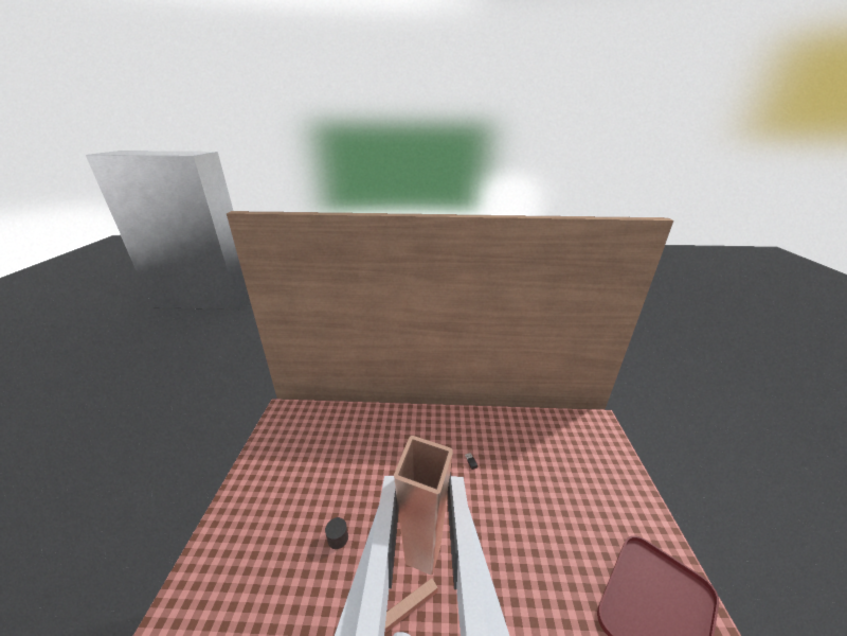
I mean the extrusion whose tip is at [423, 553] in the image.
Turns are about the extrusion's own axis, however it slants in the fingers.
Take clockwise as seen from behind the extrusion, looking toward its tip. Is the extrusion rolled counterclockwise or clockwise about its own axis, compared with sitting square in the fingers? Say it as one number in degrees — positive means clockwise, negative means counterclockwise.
19

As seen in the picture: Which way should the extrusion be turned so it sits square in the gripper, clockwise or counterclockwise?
Counterclockwise
